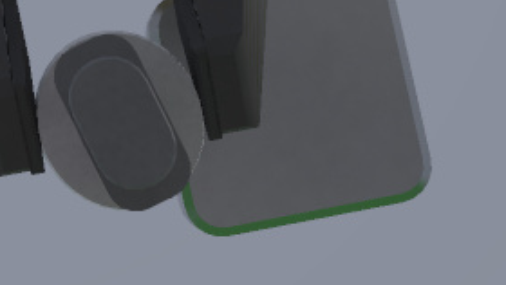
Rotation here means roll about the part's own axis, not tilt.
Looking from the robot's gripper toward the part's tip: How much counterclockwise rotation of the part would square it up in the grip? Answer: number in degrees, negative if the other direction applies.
15
